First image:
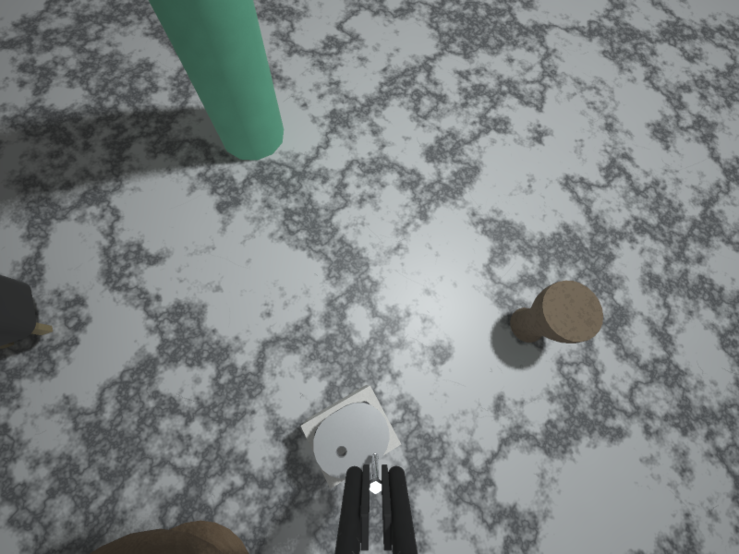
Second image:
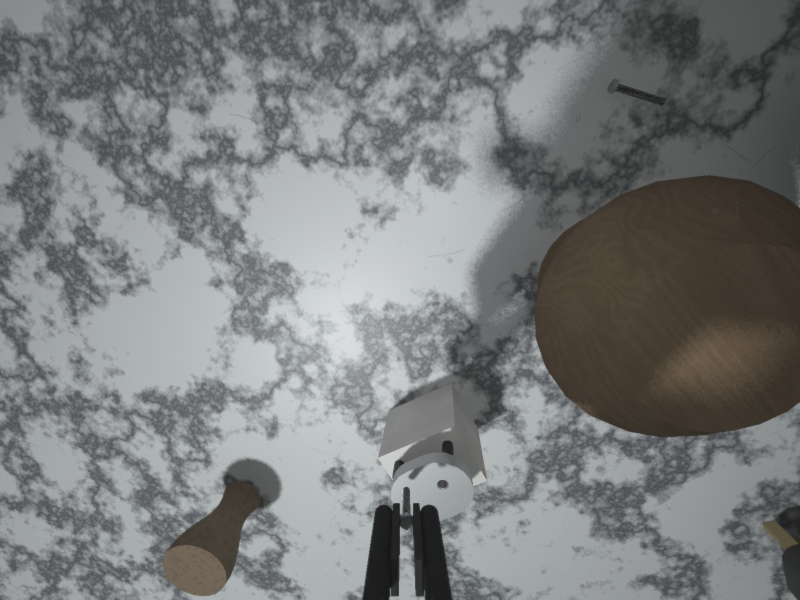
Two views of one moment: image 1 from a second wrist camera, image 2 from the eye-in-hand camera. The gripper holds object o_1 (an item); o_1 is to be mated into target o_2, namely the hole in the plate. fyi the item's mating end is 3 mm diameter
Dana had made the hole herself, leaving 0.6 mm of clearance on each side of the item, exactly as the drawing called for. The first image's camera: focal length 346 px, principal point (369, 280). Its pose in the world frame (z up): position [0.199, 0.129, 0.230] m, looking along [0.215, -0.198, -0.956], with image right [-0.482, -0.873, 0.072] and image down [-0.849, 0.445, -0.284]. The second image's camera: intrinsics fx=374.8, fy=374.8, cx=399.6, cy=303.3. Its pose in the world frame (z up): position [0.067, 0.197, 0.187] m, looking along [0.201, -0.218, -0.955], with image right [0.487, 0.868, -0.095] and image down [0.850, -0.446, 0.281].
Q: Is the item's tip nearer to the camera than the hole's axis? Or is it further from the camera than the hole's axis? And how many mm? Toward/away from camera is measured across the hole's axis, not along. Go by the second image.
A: 0.6 mm nearer
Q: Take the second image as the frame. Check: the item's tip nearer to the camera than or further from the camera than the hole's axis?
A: Nearer
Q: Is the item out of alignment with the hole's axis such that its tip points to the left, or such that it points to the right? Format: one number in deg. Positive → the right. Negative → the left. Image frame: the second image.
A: -4
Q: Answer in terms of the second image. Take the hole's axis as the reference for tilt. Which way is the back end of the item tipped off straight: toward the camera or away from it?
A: The back end is tipped toward the camera.
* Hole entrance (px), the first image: (341, 451)
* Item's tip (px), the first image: (375, 456)
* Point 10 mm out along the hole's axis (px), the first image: (341, 456)
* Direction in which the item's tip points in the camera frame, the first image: [0.01, 0.00, 1.00]
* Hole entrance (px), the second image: (442, 484)
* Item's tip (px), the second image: (406, 489)
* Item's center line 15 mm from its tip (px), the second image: (406, 509)
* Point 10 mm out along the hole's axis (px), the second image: (443, 503)
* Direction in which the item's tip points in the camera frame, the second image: [0.01, 0.00, 1.00]
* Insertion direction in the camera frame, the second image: [0.10, -0.28, 0.96]
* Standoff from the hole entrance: 5.3 mm
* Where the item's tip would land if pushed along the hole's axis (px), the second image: (407, 480)
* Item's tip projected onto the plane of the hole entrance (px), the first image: (374, 453)
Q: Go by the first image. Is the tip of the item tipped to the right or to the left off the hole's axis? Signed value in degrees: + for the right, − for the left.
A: 5
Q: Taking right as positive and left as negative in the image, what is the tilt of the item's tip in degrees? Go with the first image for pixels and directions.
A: 5°
